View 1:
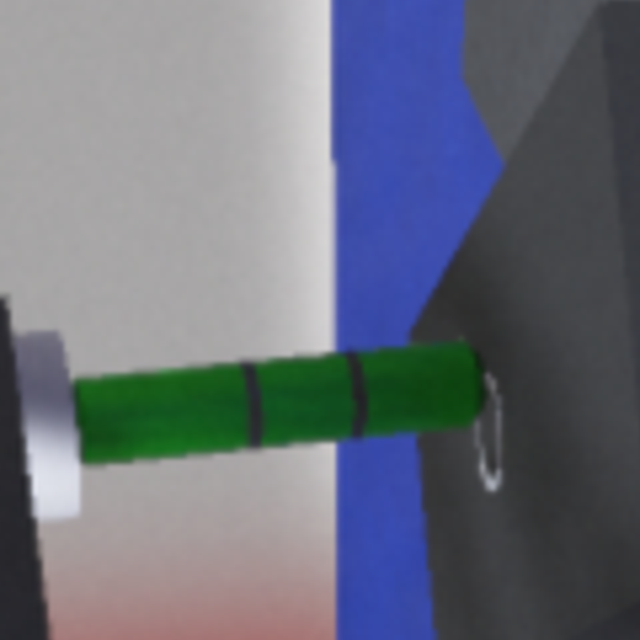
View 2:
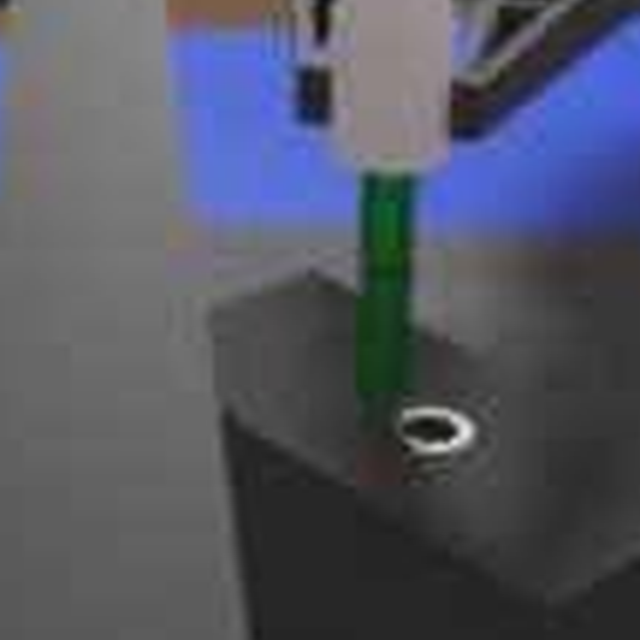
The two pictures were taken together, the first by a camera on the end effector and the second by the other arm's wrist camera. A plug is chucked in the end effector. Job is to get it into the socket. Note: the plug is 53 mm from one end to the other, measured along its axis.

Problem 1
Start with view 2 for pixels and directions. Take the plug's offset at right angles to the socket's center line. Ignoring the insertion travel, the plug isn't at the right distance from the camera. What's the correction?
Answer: Bring it closer to the camera.
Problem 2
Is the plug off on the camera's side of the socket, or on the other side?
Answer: the other side
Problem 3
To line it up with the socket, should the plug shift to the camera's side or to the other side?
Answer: the camera's side
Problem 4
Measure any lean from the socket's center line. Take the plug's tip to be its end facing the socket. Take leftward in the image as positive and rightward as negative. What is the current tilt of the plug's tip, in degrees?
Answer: -2°
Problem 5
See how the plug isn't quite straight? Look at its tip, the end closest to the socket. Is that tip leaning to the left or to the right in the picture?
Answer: Right
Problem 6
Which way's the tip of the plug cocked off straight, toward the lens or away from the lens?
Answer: Toward
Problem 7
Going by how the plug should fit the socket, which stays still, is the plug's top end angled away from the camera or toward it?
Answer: The top end is angled 5 degrees away from the camera.
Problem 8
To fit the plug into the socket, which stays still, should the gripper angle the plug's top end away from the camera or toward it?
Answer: Angle the top end 5 degrees toward the camera.
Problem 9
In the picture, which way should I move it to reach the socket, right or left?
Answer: right
